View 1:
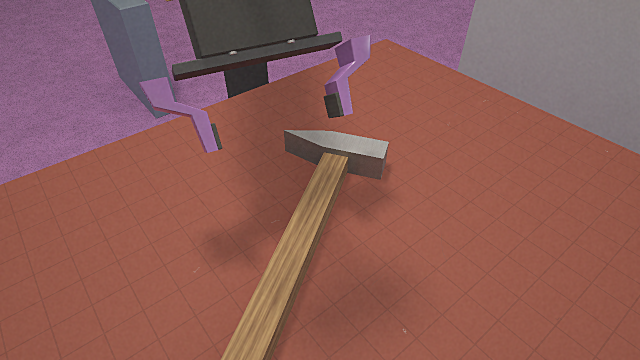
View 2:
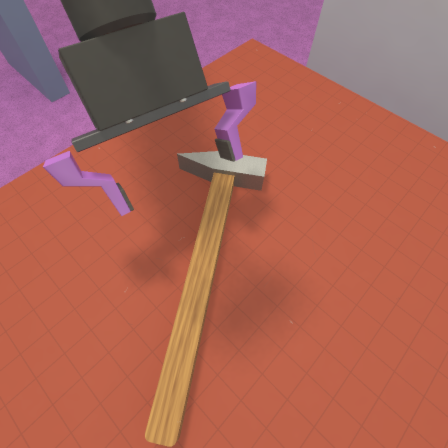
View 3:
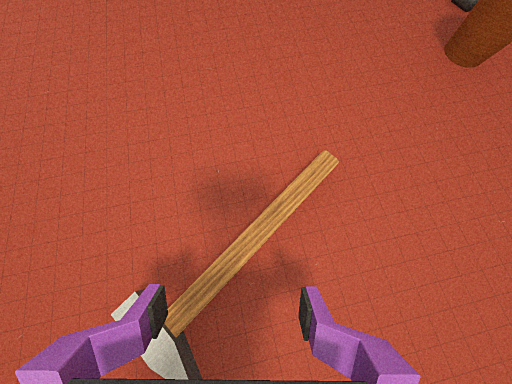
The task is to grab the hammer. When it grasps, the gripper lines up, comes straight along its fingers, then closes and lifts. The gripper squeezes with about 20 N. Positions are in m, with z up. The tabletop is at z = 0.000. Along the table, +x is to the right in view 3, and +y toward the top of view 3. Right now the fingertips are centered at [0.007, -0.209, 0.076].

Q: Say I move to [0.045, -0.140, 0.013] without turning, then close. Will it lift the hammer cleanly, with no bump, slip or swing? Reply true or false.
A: false

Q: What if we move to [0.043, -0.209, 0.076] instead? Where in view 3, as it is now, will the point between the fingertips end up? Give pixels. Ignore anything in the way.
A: [297, 300]

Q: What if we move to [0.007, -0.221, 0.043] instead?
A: [237, 309]

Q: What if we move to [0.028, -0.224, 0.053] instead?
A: [269, 319]

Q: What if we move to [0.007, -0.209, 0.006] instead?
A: [240, 283]

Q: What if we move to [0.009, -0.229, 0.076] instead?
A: [234, 341]

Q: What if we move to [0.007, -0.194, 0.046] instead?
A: [237, 268]

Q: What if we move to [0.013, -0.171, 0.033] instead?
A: [246, 236]

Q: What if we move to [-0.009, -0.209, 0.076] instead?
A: [204, 300]
